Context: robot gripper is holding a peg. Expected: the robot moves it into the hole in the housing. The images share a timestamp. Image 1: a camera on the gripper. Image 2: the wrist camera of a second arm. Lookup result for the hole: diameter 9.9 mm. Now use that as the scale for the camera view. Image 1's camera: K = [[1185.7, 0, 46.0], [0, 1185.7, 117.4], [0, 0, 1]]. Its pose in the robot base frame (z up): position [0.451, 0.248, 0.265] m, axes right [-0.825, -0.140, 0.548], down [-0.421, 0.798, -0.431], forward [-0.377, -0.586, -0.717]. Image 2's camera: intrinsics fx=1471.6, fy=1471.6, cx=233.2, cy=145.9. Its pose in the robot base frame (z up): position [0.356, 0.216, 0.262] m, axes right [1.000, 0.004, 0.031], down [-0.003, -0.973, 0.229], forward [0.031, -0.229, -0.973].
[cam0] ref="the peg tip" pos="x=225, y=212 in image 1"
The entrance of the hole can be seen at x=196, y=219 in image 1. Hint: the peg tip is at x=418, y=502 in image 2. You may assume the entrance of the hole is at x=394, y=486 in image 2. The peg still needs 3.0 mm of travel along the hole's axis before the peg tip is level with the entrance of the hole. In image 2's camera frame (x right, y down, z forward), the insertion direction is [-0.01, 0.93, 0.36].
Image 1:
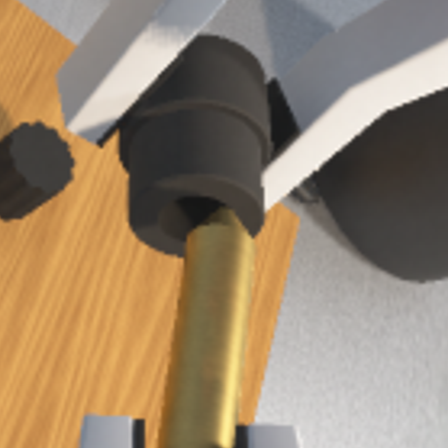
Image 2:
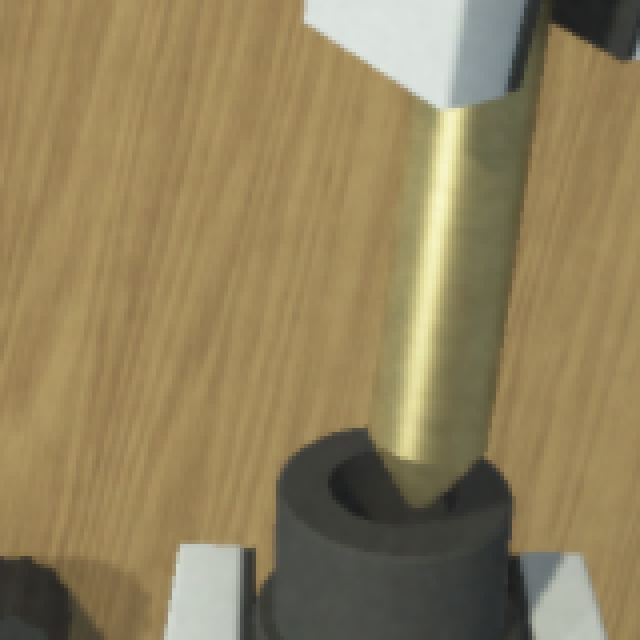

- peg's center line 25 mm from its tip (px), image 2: x=465, y=161
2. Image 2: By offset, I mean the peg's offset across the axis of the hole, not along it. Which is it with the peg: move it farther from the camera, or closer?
Move it farther from the camera, 6.3 mm.
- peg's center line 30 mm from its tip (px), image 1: x=197, y=432
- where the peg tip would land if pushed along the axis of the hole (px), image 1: x=224, y=193
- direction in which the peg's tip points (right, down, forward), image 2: [-0.09, 0.96, 0.25]
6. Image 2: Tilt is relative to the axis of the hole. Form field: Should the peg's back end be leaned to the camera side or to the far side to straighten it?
The back end should be leaned 7° to the camera side.
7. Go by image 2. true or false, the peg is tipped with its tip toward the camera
true
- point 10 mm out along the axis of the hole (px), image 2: x=400, y=369
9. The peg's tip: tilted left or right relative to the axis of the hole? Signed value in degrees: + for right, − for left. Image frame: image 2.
-4
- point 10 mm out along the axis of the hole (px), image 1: x=197, y=283
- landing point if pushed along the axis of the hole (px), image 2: x=416, y=538
